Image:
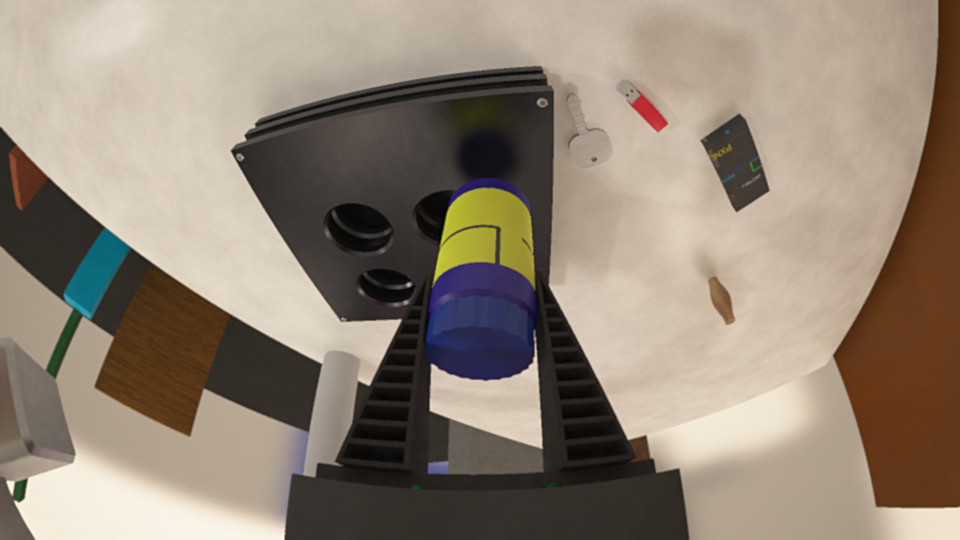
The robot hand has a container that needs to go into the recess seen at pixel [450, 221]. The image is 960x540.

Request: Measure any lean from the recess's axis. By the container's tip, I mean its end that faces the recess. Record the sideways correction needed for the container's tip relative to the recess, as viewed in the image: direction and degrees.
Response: Left, 4°
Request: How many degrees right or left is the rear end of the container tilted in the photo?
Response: 4° left.
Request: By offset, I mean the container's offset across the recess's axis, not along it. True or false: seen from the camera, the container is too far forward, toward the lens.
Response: True
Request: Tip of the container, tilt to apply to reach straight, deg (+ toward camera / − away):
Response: 3°
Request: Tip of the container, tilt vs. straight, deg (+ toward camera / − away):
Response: -3°
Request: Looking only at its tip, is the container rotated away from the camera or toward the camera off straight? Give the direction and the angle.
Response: Away from the camera, 3°
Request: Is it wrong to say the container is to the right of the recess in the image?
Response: No
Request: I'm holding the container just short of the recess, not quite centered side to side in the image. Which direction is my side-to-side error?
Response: Rightward.
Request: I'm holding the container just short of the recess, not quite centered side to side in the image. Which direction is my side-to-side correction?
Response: Leftward.
